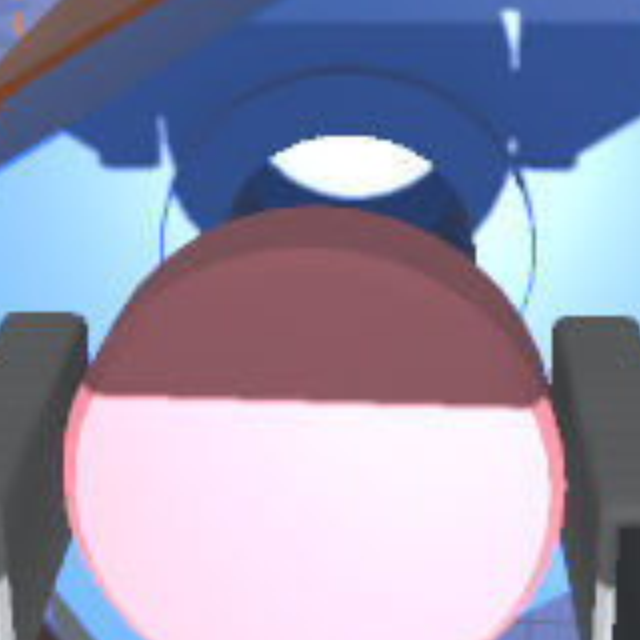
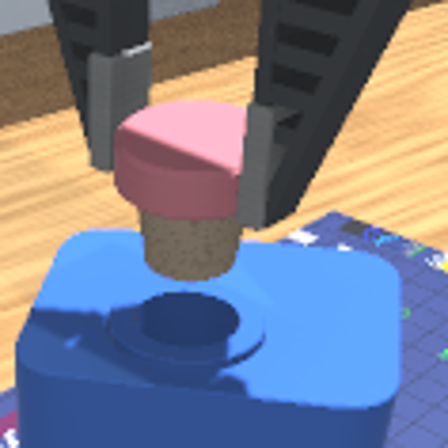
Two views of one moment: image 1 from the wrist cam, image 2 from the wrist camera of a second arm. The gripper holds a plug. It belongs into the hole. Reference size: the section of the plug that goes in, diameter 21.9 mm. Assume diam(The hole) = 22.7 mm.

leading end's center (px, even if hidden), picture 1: (336, 322)
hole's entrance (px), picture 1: (347, 256)
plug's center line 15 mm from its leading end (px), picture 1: (323, 411)
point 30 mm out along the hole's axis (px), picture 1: (335, 438)
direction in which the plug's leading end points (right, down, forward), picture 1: [0.05, -0.23, 0.97]
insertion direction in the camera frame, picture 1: [0.02, -0.29, 0.96]
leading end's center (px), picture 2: (190, 257)
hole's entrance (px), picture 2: (186, 318)
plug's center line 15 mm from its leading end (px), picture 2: (193, 188)
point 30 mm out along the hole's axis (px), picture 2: (196, 181)
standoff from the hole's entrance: 14.5 mm
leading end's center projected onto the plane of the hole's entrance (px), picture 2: (185, 320)
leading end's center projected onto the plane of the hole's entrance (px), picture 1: (342, 247)
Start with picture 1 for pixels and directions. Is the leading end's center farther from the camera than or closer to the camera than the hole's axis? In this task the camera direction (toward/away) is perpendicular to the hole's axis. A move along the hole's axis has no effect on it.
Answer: closer
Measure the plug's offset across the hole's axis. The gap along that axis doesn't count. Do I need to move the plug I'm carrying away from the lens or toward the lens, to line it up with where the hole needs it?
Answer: I need to move it away from the lens.
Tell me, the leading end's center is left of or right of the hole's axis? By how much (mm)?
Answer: 0.5 mm left
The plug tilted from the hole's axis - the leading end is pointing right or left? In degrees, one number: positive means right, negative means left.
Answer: 2
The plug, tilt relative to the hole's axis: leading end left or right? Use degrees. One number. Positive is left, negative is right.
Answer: -2
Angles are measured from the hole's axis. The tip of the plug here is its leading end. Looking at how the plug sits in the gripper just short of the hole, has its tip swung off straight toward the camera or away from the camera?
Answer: Its tip has swung 3° away from the camera.
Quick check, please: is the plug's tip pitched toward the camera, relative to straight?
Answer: No
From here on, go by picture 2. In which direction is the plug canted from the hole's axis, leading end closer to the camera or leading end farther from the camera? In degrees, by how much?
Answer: 4 deg farther
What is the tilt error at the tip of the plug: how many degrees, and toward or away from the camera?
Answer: 4° away from the camera
